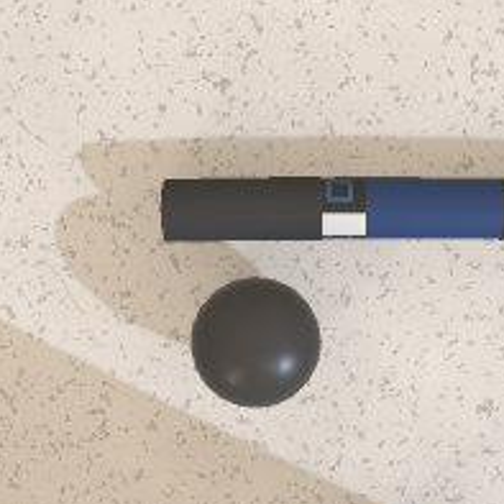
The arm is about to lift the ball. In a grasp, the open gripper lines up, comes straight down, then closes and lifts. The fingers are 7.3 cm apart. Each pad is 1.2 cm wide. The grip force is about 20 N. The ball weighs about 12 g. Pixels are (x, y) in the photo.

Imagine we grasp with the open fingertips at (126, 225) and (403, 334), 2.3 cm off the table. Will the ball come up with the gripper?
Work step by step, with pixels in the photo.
Way in: clear.
The fingers overlap it by 0.5 cm from their tips.
They meet a corner or a slope.
That's too steep for friction to hold.
Answer: No.
